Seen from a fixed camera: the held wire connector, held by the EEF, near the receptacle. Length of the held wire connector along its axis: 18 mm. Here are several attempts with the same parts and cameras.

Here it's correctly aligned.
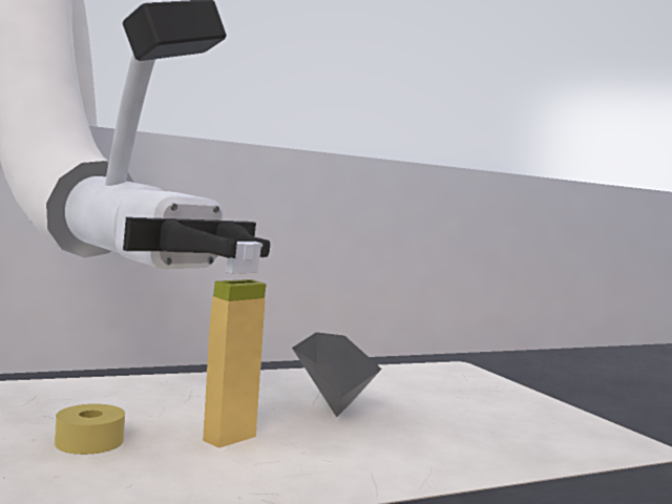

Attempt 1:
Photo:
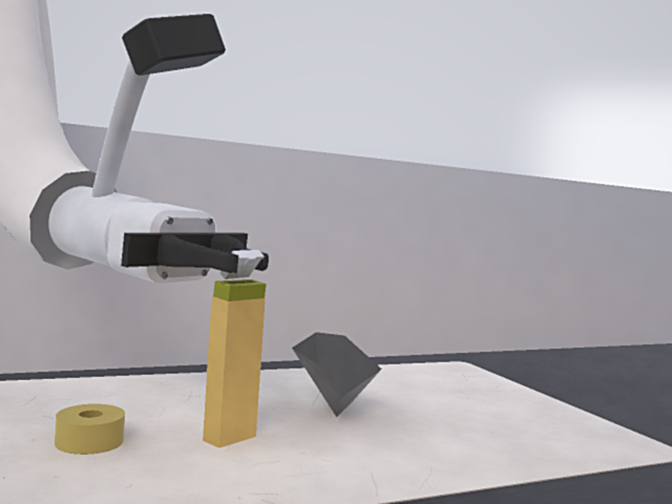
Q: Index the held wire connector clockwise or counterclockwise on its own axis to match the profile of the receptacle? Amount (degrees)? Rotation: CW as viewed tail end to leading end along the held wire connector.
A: 5 deg clockwise

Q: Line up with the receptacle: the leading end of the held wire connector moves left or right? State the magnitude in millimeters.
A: 4 mm right

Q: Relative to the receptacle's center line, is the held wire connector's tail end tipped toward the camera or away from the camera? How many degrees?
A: 24 deg toward
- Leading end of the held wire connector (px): (234, 275)
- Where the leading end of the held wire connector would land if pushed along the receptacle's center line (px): (233, 279)
